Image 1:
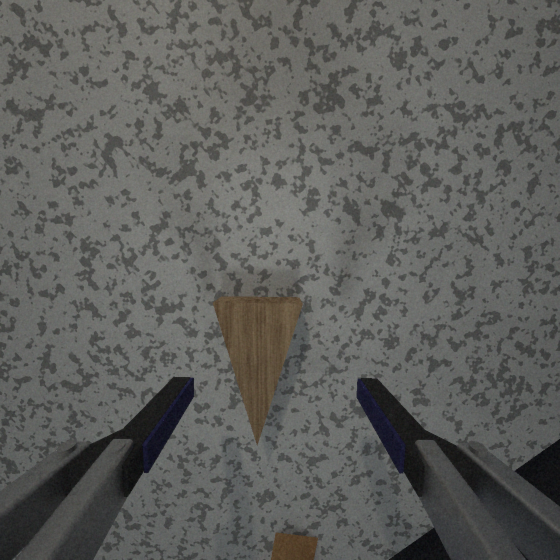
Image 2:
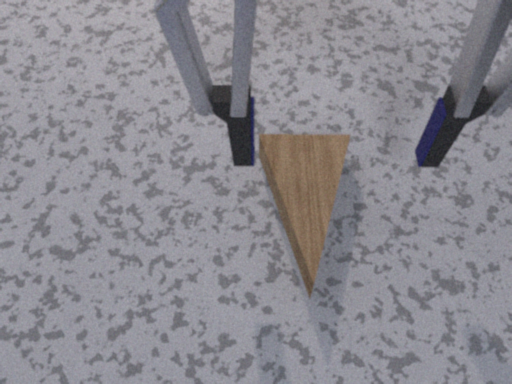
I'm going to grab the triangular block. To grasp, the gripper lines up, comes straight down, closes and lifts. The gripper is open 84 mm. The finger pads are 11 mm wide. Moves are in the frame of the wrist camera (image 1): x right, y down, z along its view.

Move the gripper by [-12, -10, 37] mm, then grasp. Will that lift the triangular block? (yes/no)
yes

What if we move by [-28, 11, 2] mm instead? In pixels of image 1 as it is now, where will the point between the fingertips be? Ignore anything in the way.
[222, 407]
